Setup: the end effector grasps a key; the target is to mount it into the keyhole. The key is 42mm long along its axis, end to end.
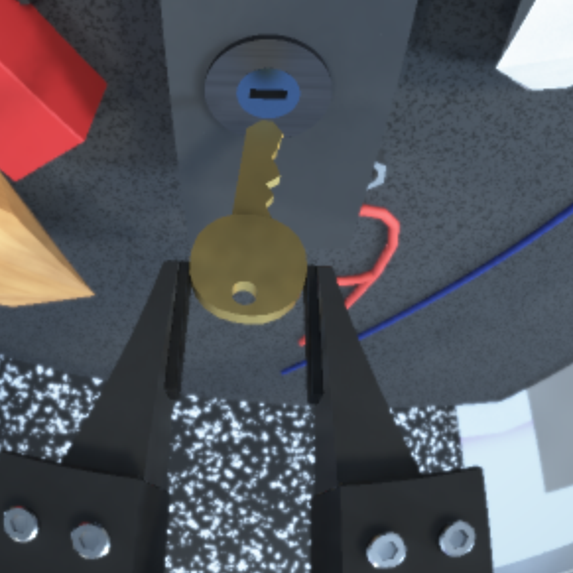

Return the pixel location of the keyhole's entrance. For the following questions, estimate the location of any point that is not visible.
(268, 94)

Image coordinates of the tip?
(266, 124)

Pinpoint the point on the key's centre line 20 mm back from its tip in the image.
(256, 202)

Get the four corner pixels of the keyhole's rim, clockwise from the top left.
(249, 88), (287, 90), (286, 99), (249, 98)

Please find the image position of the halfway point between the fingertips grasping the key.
(247, 270)

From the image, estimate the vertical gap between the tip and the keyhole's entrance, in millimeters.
8

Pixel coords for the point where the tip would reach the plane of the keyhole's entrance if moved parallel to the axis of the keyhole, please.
(266, 99)

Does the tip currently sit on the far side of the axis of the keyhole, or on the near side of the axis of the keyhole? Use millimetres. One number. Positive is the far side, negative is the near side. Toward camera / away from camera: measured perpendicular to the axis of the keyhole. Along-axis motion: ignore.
1

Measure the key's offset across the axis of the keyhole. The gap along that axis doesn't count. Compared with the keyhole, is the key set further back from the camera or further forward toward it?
Further back

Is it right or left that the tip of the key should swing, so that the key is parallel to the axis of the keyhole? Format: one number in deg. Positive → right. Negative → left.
-5.0

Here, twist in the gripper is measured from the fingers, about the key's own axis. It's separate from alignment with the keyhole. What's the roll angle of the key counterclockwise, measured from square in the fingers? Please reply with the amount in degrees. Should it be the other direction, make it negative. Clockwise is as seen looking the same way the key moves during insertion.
-2.9

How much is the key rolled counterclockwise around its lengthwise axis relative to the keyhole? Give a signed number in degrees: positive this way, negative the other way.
-3.0

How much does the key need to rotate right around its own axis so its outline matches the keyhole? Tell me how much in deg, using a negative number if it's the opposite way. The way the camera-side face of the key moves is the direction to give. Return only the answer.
-3.0

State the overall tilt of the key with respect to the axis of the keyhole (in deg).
5.3
